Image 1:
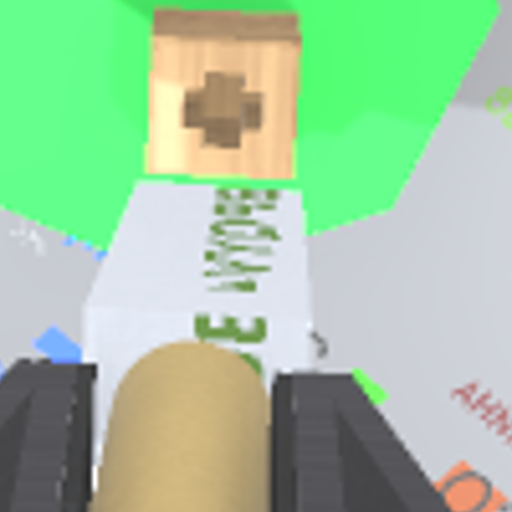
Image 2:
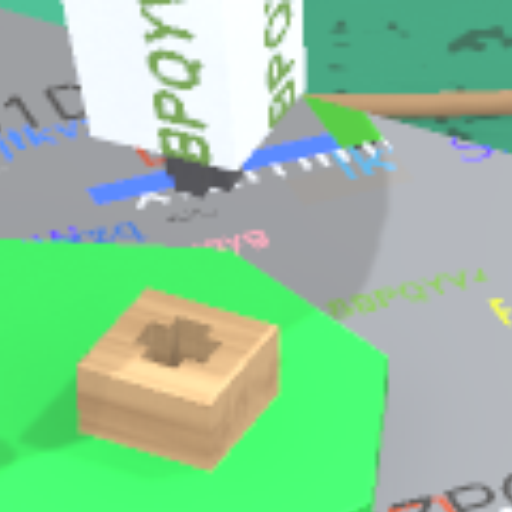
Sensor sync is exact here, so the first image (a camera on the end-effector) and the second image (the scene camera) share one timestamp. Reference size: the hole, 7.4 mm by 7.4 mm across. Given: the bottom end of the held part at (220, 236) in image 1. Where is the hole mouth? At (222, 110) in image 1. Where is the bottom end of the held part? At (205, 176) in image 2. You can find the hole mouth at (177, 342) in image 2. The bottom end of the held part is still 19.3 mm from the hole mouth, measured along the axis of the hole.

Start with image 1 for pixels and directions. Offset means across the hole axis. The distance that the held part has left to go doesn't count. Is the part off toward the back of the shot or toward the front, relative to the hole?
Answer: Toward the back

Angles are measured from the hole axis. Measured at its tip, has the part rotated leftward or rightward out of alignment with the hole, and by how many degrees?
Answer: Rightward, 3°

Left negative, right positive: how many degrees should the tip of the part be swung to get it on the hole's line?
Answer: -3°

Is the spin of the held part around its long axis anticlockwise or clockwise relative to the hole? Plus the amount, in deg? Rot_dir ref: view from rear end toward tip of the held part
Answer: 0°

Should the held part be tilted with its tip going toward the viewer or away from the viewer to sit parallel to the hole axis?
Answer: toward

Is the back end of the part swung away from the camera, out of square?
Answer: No
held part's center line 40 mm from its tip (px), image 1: (186, 465)
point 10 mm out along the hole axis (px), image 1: (222, 154)
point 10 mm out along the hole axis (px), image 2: (174, 252)
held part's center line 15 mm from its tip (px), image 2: (189, 36)
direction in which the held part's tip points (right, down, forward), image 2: [0.01, 0.73, 0.69]
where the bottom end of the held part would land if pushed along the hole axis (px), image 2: (211, 352)
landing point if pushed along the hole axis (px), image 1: (221, 144)
